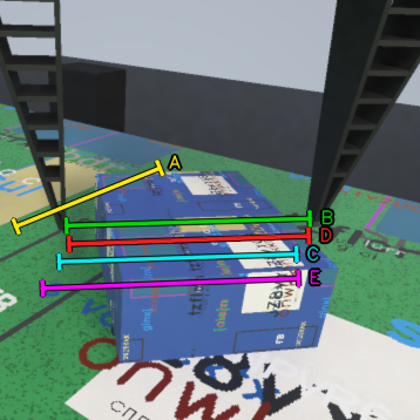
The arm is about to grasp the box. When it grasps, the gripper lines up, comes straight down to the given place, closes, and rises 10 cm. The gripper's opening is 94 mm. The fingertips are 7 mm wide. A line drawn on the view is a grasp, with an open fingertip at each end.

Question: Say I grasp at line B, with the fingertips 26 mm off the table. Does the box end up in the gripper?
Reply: Yes.
